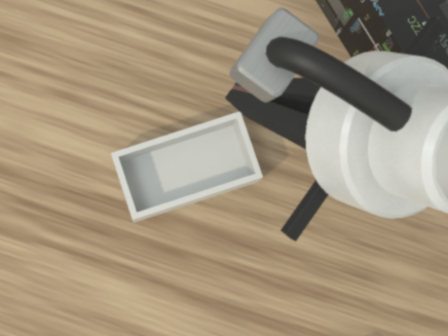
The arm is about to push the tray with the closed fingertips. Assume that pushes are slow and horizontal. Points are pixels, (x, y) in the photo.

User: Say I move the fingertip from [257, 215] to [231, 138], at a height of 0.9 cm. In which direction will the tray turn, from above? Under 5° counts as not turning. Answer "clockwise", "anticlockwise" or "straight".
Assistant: anticlockwise
